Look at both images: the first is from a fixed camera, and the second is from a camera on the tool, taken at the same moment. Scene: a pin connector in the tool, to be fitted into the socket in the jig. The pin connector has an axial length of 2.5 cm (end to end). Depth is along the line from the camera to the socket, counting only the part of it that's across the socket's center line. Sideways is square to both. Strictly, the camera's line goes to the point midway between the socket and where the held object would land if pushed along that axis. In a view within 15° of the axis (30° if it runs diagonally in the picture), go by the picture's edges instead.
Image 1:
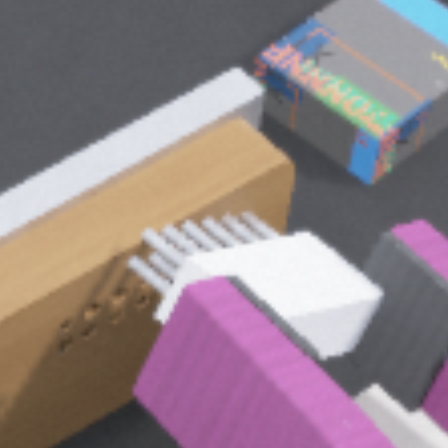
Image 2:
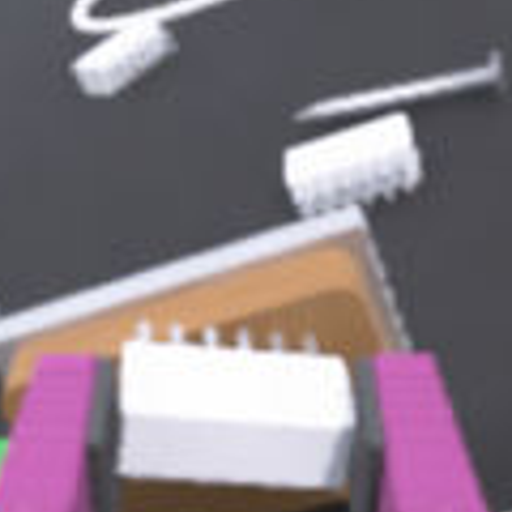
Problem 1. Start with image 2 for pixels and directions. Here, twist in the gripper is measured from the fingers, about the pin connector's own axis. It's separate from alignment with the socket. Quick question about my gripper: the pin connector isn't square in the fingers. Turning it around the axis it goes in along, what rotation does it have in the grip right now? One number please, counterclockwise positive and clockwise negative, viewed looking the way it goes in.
-8°
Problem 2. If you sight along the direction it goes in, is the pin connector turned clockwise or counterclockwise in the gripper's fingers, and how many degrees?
Clockwise, 8 degrees
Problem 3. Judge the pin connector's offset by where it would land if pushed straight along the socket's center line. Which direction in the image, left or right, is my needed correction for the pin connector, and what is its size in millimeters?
Left, 5.0 mm
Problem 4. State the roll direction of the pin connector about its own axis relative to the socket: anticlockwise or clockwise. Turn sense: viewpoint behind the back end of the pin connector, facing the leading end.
Clockwise
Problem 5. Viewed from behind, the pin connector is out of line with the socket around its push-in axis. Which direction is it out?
Clockwise
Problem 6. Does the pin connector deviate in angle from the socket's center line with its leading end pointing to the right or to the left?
Left
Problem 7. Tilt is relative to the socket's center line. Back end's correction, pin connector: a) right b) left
b
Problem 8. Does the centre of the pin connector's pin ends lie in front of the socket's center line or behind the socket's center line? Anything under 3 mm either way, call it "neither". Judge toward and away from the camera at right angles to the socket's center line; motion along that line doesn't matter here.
In front
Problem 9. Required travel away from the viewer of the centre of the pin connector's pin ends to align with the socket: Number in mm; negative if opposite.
12.2
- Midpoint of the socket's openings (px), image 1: (130, 299)
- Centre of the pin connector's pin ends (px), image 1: (188, 238)
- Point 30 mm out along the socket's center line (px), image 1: (261, 426)
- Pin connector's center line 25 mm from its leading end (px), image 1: (310, 335)
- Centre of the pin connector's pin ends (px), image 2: (224, 348)
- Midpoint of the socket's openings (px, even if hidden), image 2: (191, 405)
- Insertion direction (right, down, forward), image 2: [0.02, -0.56, 0.83]
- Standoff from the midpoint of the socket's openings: 1.2 mm
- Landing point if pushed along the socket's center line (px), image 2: (224, 344)
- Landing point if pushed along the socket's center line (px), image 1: (183, 233)
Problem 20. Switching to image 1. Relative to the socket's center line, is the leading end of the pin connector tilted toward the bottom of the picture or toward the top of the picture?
Down
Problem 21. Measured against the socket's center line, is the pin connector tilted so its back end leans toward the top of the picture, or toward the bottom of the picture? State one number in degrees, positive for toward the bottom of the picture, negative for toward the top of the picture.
-4
